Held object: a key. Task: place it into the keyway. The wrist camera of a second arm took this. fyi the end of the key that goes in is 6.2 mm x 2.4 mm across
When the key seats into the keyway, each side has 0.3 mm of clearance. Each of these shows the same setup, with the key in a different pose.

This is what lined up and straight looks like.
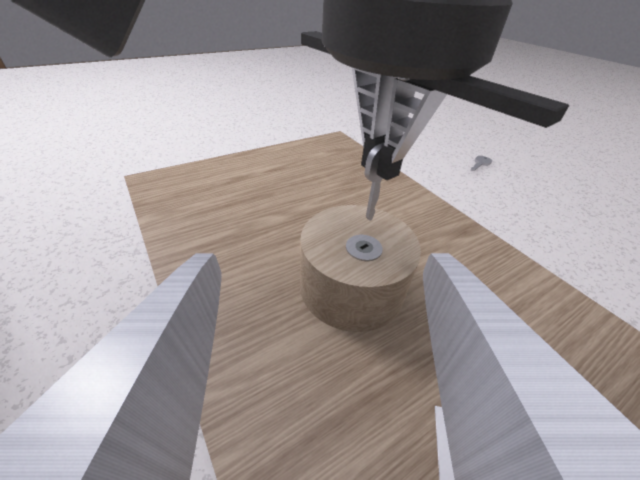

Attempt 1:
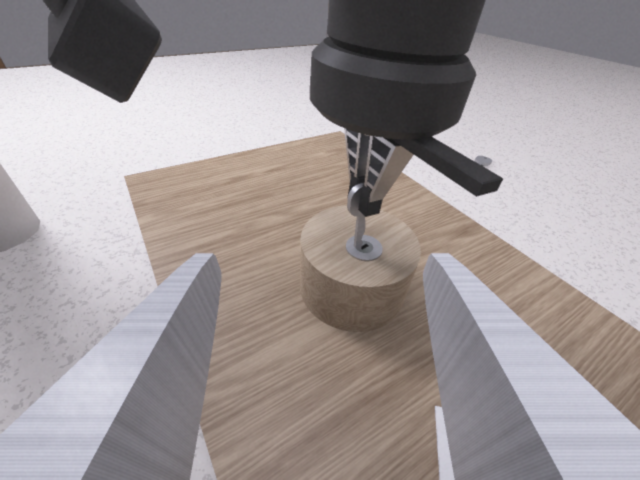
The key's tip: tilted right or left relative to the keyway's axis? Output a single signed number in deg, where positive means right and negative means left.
2.7

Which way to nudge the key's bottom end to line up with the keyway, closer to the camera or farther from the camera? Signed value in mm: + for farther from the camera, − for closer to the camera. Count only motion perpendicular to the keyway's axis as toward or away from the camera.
3.7
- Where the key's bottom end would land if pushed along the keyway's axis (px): (358, 249)
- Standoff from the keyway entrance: 0.2 mm

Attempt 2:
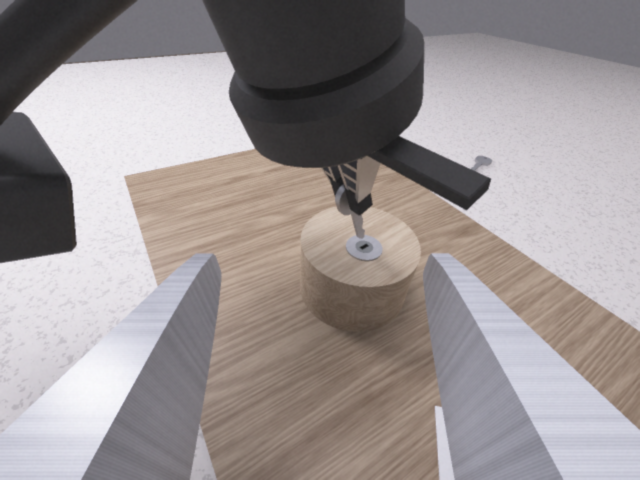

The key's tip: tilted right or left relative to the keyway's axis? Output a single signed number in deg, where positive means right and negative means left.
13.3

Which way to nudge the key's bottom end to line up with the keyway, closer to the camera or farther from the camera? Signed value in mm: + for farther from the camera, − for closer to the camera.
4.3
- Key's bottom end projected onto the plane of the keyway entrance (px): (359, 250)
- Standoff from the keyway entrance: 11.8 mm

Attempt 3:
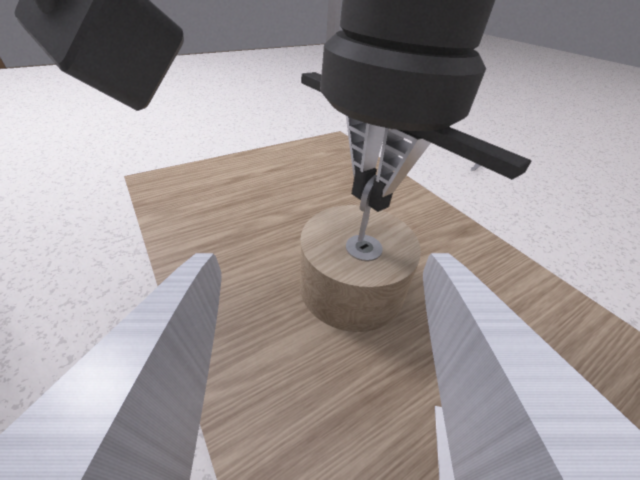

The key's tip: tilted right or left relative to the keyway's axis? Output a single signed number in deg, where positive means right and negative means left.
-1.3

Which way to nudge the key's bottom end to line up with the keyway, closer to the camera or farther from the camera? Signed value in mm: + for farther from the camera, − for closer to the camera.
-2.3
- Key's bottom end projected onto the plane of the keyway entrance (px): (360, 243)
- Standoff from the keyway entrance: 2.0 mm

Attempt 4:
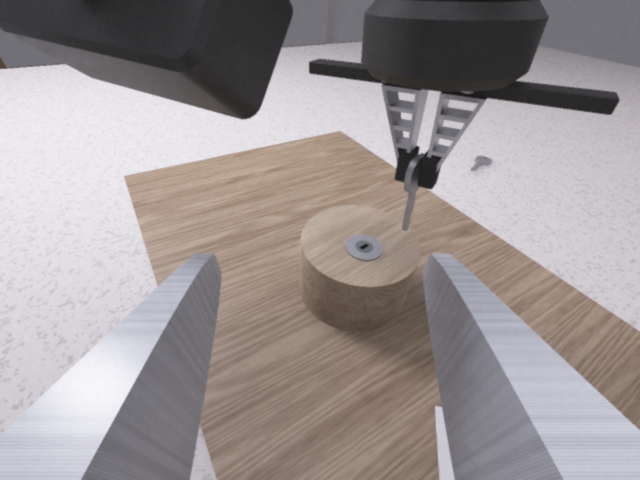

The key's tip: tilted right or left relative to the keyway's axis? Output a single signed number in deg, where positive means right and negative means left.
3.9
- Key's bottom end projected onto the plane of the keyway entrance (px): (398, 250)
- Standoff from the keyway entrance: 18.0 mm

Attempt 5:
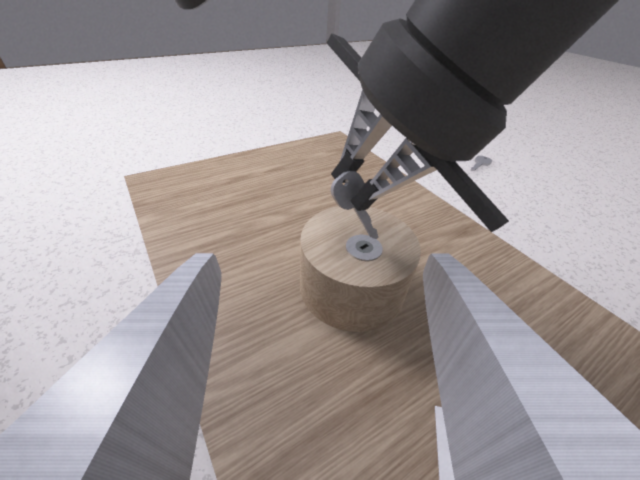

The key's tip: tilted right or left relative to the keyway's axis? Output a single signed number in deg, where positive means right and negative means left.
33.8
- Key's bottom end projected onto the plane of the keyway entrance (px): (374, 248)
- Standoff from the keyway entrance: 9.2 mm

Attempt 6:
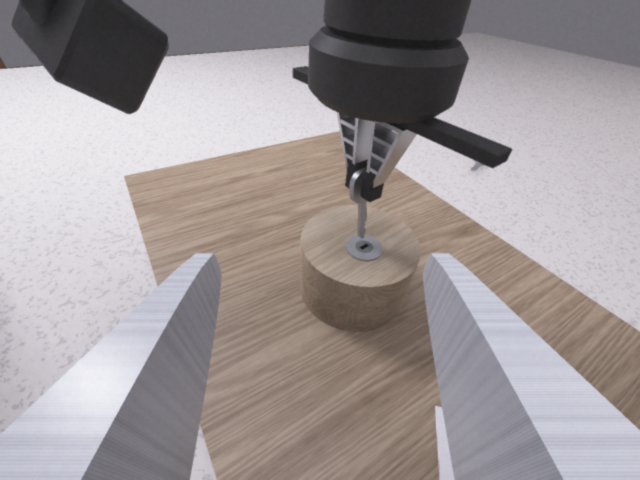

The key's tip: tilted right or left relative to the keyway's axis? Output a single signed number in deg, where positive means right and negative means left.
6.5

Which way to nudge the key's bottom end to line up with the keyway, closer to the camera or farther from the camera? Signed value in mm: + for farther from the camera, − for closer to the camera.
-4.6
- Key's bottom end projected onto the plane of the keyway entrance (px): (360, 241)
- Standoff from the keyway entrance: 3.7 mm

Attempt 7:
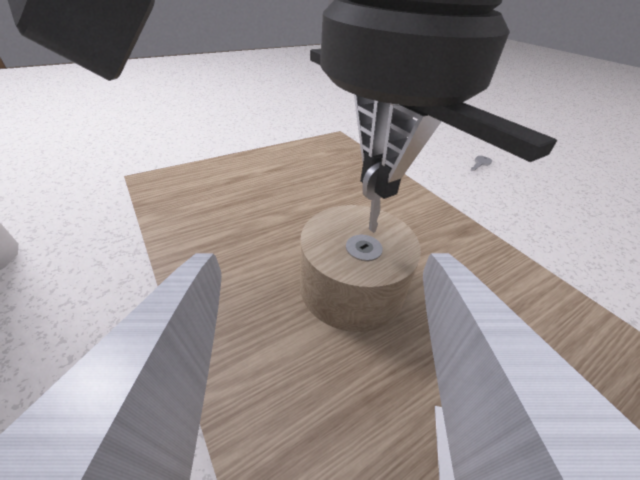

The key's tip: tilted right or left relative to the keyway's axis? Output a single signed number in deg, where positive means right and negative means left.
4.1

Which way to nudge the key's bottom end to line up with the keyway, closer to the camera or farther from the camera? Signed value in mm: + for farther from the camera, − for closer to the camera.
1.8
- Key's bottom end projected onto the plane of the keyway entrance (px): (369, 249)
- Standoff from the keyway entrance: 16.0 mm
